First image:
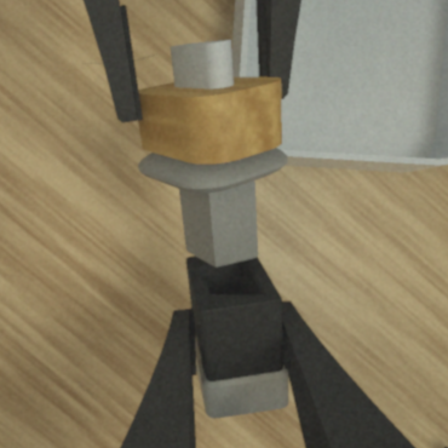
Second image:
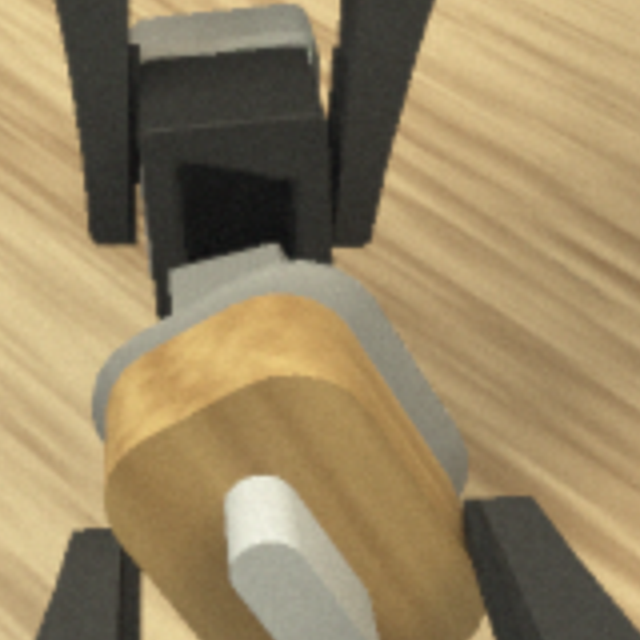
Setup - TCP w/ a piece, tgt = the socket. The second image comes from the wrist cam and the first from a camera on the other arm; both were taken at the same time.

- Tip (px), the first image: (217, 252)
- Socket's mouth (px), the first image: (228, 275)
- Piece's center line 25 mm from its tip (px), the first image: (210, 175)
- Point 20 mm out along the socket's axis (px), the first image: (224, 214)
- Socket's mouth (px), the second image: (241, 249)
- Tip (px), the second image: (262, 311)
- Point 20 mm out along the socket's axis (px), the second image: (251, 327)
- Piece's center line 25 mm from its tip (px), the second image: (278, 419)
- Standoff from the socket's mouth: 5.2 mm
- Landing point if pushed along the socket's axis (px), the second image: (259, 291)
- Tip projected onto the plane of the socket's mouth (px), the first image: (218, 267)
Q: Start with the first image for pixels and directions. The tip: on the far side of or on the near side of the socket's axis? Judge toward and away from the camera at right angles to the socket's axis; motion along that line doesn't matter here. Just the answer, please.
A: Far side
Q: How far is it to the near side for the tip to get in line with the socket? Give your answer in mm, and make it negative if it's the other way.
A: 5.9
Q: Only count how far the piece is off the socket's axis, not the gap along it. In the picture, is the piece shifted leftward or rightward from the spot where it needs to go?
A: It's shifted leftward.
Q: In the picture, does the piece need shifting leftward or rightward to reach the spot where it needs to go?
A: It needs shifting rightward.
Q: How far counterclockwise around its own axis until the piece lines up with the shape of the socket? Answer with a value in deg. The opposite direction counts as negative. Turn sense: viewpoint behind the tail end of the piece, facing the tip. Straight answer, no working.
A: -27
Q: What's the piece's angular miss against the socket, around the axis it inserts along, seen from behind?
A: 27 degrees counterclockwise
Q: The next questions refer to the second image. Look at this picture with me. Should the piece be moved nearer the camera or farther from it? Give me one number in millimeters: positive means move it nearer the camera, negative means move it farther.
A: +6.4 mm
